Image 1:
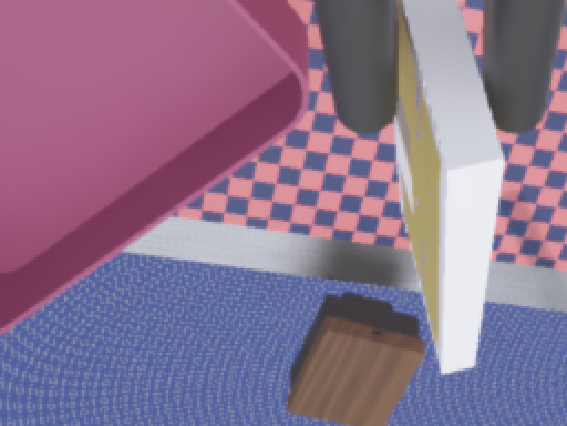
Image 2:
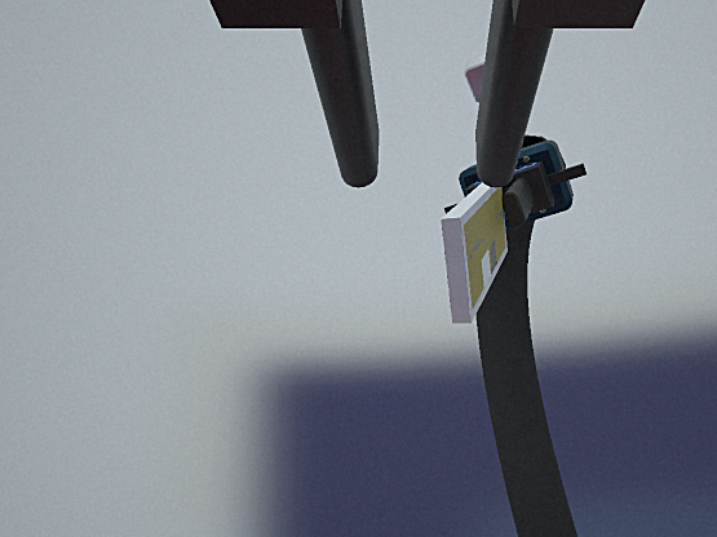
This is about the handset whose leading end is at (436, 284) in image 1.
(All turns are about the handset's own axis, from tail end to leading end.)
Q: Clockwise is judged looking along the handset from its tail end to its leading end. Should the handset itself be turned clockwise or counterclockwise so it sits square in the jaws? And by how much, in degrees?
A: 14° clockwise
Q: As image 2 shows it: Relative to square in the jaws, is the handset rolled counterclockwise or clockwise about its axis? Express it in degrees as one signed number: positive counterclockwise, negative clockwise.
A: -14
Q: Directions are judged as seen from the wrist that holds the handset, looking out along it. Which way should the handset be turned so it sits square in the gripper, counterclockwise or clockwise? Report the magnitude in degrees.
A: 14° clockwise
